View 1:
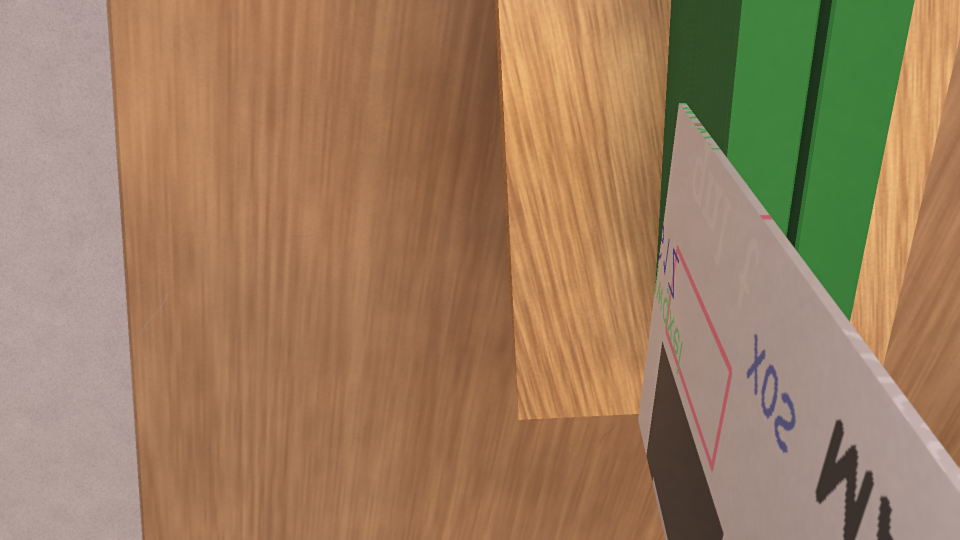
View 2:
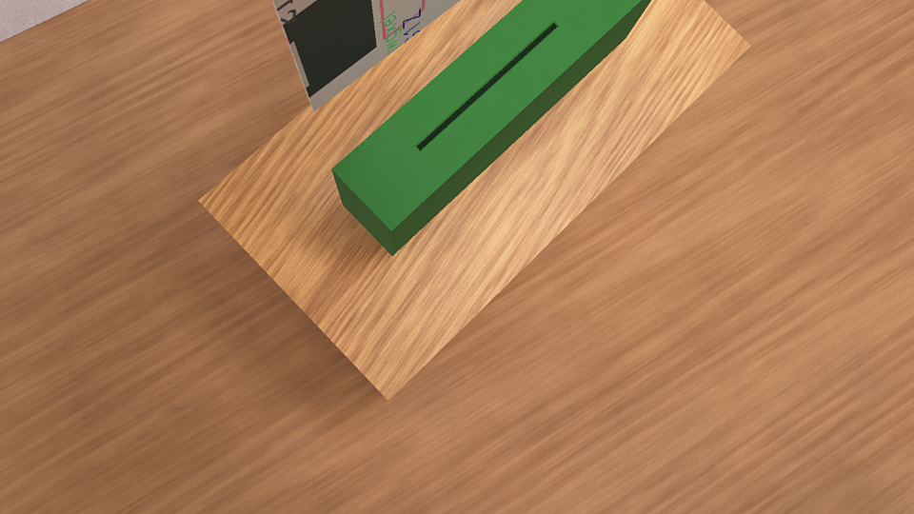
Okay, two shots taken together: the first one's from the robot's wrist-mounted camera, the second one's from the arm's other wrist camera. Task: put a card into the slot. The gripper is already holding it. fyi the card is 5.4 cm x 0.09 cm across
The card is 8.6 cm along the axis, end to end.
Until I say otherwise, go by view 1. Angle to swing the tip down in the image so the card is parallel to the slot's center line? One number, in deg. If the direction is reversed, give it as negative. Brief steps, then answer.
Tip at (659, 278)
30 mm back along its center line: (704, 404)
If it were straight, that would be at (714, 403)
The difference has a component of 1.1 px down in the image
At about 7.03 px/mm, that's 1.1 / 7.03 = 0.2 mm
Its tail end leans asin(0.2 / 30) = 0° that way
=> 0
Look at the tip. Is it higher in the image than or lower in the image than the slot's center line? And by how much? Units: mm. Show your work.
Tip at (659, 278), slot at (804, 156)
Gap along the axis ≈ 7.7 mm
Pushed straight in, it lands at (648, 255)
Its miss has a component of 100.7 px down in the image
Scale that way ≈ 6.03 px/mm
Offset = 100.7 / 6.03 = 16.7 mm
=> lower, 16.7 mm
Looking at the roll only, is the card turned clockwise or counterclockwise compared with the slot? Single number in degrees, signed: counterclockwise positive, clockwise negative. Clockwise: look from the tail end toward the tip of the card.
-4
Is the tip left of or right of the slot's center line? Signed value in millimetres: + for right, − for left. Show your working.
Tip at (659, 278), slot at (804, 156)
Gap along the axis ≈ 7.7 mm
Pushed straight in, it lands at (648, 255)
Its miss has a component of 139.0 px left
Scale that way ≈ 6.45 px/mm
Offset = 139.0 / 6.45 = 21.6 mm
=> -21.6
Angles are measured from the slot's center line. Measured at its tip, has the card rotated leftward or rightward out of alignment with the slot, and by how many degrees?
Rightward, 2°
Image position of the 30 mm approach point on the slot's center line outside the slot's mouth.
(906, 244)
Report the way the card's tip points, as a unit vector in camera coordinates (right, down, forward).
[0.04, -0.47, 0.88]
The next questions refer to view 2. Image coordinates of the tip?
(393, 50)
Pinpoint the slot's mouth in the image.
(488, 84)
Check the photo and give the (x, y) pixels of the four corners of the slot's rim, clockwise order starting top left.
(418, 144), (552, 23), (555, 27), (422, 148)
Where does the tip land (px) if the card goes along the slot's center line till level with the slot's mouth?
(393, 62)
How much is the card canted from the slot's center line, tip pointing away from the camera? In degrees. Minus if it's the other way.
-1
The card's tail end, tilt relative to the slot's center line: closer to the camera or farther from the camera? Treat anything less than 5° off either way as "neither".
neither
